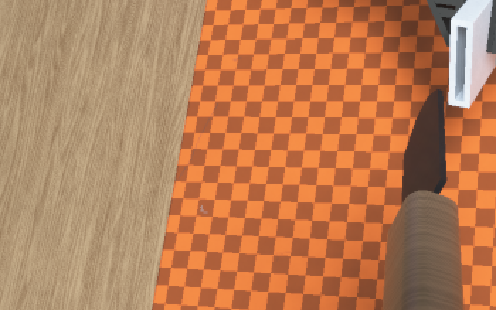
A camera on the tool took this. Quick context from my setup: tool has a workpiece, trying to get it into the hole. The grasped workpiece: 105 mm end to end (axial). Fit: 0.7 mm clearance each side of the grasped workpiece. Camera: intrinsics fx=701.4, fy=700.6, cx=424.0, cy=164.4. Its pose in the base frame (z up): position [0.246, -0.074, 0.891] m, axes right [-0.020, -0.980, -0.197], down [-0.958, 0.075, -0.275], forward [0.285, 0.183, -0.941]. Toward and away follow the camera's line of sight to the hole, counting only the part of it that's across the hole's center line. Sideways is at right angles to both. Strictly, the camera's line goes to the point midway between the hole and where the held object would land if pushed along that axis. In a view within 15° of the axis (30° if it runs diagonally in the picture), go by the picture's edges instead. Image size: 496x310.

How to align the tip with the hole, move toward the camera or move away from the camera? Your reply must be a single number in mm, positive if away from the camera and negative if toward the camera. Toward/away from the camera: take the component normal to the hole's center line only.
-5
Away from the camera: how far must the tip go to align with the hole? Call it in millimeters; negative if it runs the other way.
-5
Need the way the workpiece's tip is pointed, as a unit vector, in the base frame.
[0.79, 0.11, -0.61]
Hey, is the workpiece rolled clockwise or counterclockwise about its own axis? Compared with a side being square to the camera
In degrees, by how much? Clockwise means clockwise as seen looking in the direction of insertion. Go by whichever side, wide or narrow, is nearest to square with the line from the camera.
clockwise, 23°
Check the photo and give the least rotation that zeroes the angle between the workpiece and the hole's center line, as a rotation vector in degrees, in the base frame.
[-12, 4, -15]
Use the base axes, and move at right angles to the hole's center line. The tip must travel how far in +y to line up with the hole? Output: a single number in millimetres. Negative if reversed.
-4
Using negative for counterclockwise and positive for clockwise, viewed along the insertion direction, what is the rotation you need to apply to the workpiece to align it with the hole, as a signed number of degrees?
-24°
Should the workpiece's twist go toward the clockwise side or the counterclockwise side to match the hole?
counterclockwise
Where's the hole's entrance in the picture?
x=460, y=65
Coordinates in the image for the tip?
x=422, y=108
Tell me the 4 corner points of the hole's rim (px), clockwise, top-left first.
x=457, y=26, x=466, y=27, x=463, y=101, x=454, y=99
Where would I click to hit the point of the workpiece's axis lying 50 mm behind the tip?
x=422, y=226
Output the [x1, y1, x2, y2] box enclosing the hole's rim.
[454, 26, 466, 101]
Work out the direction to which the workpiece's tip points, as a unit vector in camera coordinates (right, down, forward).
[0.00, -0.58, 0.82]
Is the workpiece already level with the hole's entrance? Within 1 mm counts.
no
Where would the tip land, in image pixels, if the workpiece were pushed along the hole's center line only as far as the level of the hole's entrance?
x=448, y=73
